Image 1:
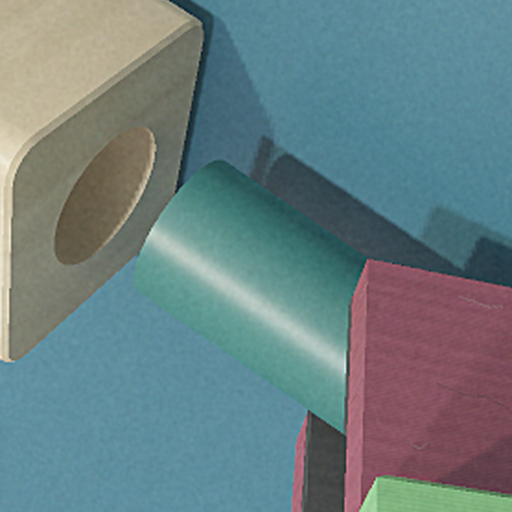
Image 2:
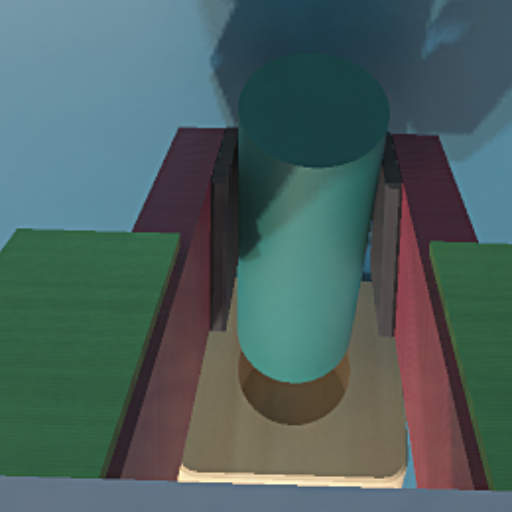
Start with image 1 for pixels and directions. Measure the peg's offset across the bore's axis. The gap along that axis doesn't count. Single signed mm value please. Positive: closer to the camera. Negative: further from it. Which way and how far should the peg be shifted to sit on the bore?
1.4
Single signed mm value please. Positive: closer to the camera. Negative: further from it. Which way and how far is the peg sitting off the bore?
-1.4
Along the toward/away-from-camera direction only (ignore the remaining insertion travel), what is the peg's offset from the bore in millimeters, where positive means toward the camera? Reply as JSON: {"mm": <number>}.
{"mm": -1.4}
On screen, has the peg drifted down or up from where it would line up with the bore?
Up
